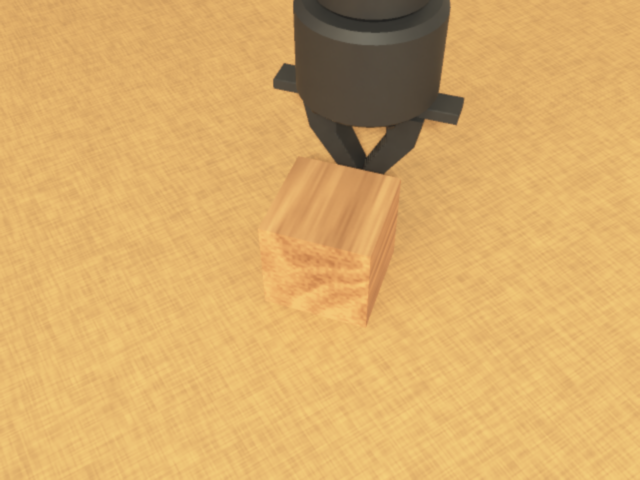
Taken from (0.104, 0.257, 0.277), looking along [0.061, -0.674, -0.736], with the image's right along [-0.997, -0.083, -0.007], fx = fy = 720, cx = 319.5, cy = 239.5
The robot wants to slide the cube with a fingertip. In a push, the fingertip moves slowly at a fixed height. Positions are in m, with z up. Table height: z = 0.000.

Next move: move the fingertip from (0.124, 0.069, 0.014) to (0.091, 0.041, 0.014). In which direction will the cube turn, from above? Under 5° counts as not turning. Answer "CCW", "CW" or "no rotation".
CCW
